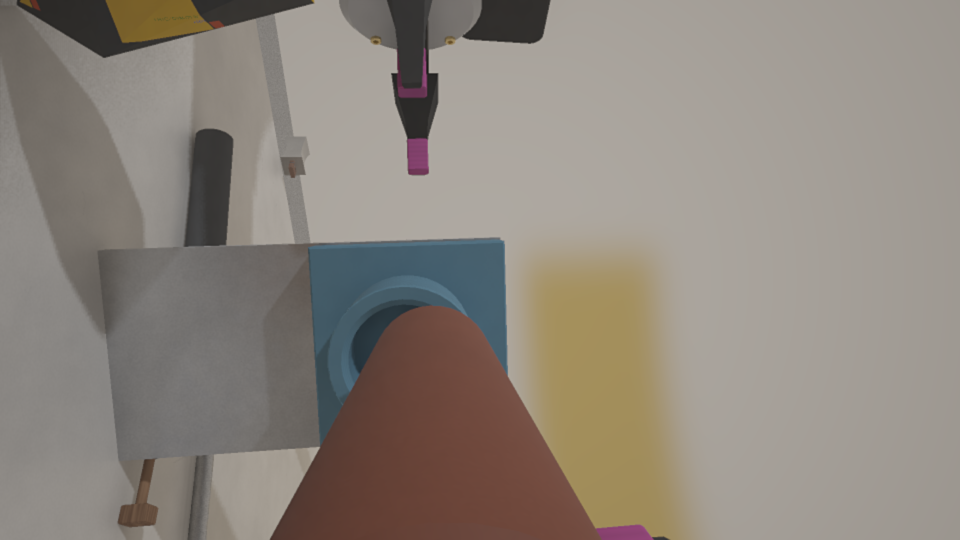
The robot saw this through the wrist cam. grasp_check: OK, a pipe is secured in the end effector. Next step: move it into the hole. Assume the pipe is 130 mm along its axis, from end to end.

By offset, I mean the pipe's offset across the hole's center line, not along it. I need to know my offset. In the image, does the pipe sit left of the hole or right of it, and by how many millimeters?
Right of it, 8.5 mm

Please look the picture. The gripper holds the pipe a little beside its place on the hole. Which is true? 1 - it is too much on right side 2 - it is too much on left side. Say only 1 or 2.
1

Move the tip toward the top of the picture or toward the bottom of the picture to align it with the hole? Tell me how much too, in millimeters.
Down, 2.7 mm

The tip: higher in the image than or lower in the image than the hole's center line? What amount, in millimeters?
Higher, 2.7 mm

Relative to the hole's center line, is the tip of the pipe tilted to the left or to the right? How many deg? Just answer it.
Right, 1°

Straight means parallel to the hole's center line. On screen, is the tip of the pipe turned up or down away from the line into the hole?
down

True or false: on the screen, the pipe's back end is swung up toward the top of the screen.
True

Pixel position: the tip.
(432, 364)

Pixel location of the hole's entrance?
(404, 361)

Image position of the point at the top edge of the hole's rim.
(404, 305)

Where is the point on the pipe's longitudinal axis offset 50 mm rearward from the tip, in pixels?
(433, 416)

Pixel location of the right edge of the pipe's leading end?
(491, 362)

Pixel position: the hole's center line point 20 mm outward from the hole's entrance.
(403, 378)

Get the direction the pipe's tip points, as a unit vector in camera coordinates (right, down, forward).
[-0.09, -0.06, 0.99]

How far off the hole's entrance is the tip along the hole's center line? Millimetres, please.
Hard to tell from nearly end-on: probably 6 to 25 mm. A side view would help.

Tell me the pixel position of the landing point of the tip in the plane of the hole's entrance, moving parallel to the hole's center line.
(431, 352)

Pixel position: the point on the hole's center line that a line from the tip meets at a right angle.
(403, 374)
